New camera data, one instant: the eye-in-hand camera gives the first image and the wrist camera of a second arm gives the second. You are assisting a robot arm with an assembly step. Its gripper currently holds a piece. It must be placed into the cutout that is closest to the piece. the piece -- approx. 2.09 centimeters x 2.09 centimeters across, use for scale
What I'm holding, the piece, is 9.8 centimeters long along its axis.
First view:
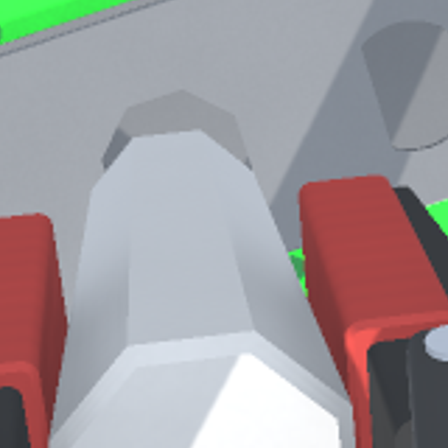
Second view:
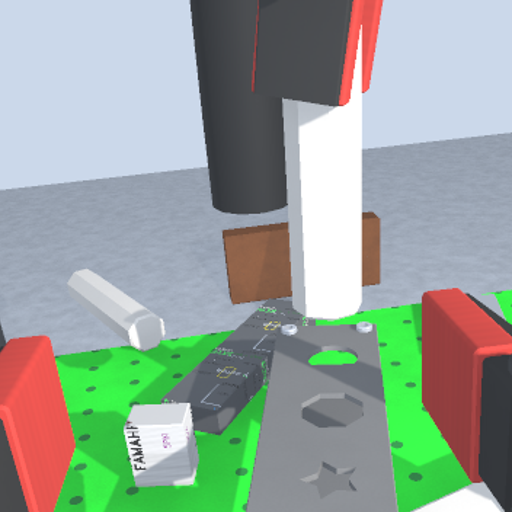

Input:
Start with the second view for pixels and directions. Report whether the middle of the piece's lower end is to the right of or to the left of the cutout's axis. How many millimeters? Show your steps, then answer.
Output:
Tip at (327, 308), cutout at (332, 409)
Gap along the axis ≈ 39.2 mm
Pushed straight in, it lands at (332, 409)
Its miss has a component of 0.0 px to the left
Scale that way ≈ 2.84 px/mm
Offset = 0.0 / 2.84 = 0.0 mm
So: 0.0 mm
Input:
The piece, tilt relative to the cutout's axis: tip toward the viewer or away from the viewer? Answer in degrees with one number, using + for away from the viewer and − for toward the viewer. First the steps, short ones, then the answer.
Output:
If it were straight, the piece would be seen about 65° from end-on
It's seen about 67° from end-on
Its rear end leans 67 - 65 = 2° away from the viewer, so its tip points toward the viewer
So: -2
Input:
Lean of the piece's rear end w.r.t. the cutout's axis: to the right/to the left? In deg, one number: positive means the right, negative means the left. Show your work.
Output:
Tip at (327, 308)
50 mm back along its center line: (323, 151)
If it were straight, that would be at (320, 152)
The difference has a component of 3.1 px to the right
At about 3.43 px/mm, that's 3.1 / 3.43 = 0.9 mm
Its rear end leans asin(0.9 / 50) = 1° that way, so its tip points to the left
So: 1
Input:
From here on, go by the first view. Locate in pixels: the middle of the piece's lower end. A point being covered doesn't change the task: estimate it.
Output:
(176, 211)
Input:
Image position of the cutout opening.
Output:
(177, 164)
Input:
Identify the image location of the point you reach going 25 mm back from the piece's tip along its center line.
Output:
(181, 253)
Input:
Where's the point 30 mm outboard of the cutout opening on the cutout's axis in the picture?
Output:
(176, 199)
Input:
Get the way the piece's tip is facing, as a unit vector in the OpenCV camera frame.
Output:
[-0.09, -0.24, 0.97]
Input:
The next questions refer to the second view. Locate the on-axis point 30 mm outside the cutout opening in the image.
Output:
(328, 333)
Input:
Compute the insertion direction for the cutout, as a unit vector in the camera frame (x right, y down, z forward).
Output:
[0.07, 0.88, 0.47]
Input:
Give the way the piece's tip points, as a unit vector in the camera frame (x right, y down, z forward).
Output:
[0.05, 0.89, 0.45]
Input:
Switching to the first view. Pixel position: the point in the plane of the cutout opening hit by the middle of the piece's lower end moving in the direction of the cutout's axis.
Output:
(177, 164)
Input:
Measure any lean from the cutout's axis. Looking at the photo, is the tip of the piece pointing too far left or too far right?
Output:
It's pointing too far left.
